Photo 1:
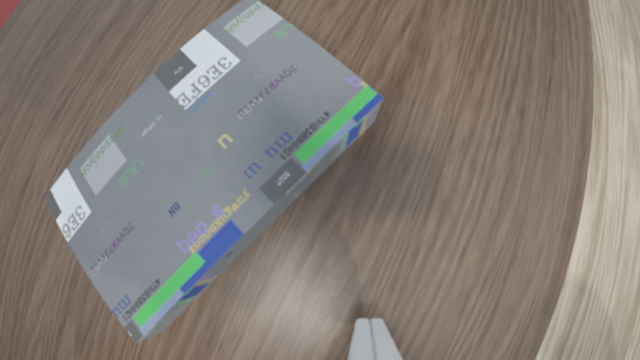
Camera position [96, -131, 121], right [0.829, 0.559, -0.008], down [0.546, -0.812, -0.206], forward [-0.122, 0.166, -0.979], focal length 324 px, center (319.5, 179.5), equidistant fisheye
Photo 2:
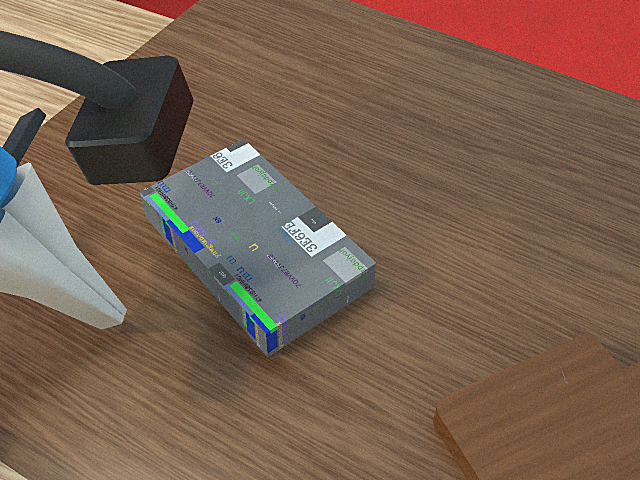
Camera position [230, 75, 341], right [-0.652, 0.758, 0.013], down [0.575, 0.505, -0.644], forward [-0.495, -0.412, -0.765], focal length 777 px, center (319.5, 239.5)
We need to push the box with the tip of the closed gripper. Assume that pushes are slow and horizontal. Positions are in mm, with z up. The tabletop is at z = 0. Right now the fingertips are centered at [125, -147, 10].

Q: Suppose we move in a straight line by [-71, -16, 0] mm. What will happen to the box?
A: It slides, and turns clockwise by about 15° (seen from above).

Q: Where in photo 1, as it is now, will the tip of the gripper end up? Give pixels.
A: [178, 252]

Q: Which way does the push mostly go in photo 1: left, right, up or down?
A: left

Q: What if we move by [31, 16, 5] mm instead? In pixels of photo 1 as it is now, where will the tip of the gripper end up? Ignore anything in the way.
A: [463, 337]

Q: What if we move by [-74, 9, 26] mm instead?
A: [180, 175]

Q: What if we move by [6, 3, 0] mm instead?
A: [385, 333]

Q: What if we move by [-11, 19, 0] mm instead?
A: [371, 267]
